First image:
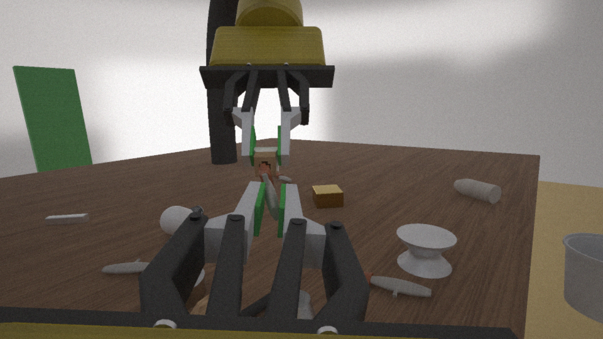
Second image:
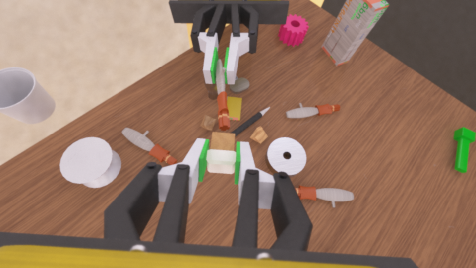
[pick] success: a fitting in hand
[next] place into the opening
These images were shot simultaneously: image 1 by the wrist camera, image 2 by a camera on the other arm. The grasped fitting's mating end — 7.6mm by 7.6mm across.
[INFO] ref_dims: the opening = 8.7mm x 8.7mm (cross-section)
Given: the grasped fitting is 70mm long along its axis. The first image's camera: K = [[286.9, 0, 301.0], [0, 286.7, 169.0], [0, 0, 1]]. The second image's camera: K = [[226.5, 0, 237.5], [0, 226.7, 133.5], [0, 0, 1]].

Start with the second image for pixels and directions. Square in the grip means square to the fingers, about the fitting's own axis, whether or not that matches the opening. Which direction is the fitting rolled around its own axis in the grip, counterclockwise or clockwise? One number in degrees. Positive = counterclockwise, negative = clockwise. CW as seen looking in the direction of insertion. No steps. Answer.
18
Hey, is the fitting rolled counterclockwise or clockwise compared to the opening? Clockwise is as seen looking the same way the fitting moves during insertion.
Counterclockwise
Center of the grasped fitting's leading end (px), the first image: (263, 168)
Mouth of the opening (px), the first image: (264, 166)
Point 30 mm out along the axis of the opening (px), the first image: (261, 181)
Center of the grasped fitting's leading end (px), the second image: (224, 128)
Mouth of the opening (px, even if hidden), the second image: (223, 137)
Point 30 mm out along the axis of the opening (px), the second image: (226, 105)
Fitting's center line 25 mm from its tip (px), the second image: (222, 101)
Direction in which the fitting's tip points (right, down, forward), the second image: [0.10, 0.85, -0.51]
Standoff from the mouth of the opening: 7.7 mm
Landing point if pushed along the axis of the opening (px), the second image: (223, 137)
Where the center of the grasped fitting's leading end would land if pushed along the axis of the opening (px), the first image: (264, 165)
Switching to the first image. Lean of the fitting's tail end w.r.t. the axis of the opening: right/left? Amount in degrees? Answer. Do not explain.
9° right
